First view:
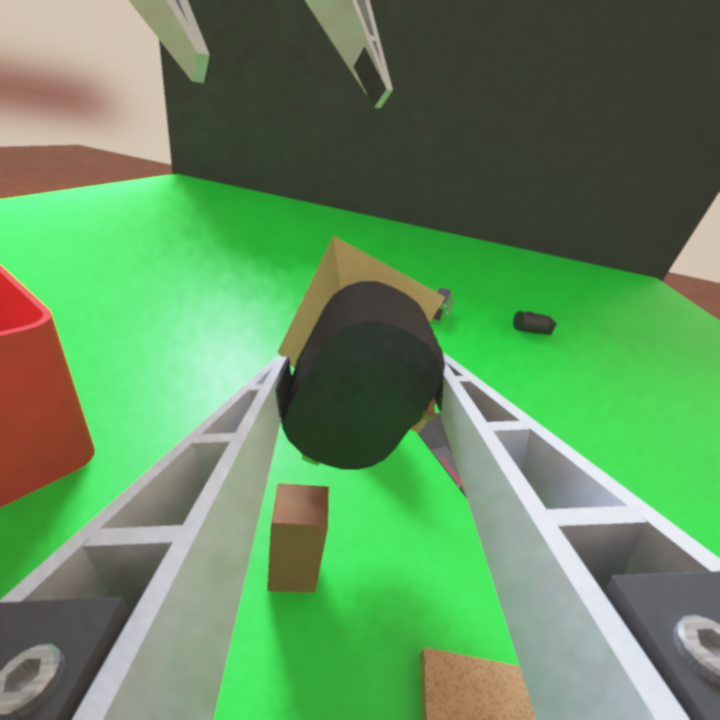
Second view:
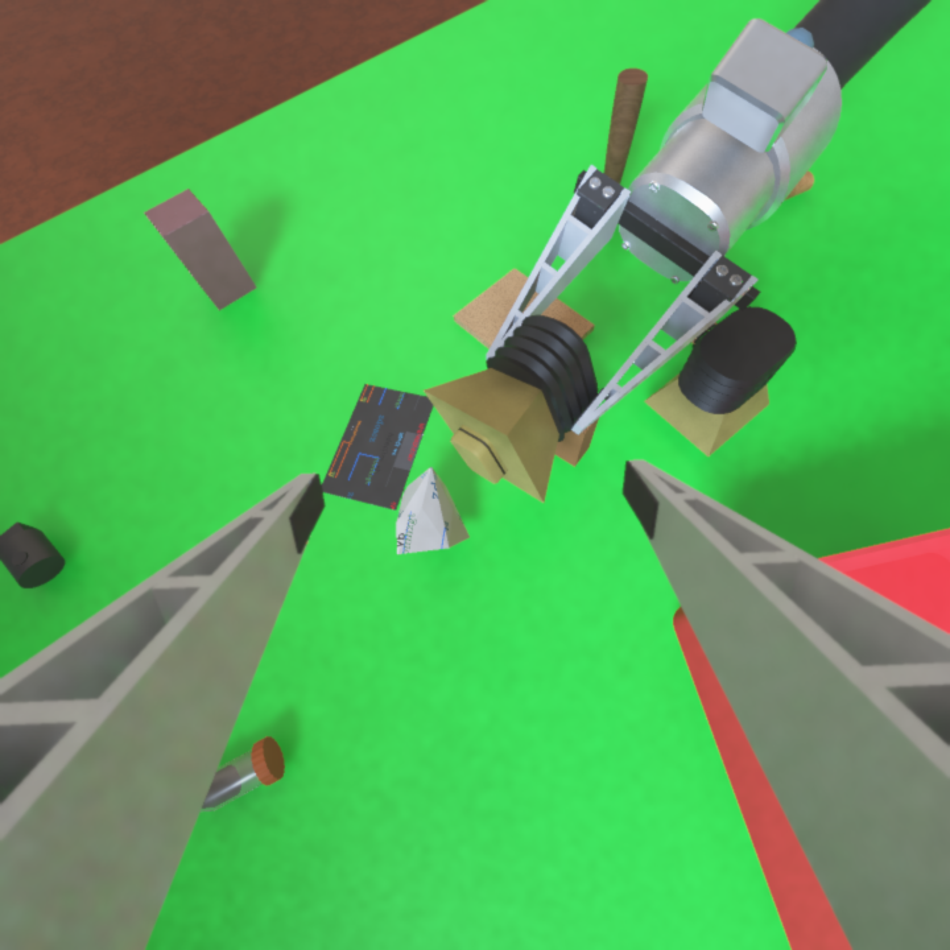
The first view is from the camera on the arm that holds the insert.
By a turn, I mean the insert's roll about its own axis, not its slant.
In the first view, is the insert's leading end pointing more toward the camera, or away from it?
away
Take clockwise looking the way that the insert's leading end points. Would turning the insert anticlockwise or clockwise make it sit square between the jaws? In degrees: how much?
anticlockwise, 30 degrees
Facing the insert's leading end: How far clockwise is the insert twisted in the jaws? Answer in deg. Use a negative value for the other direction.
-30
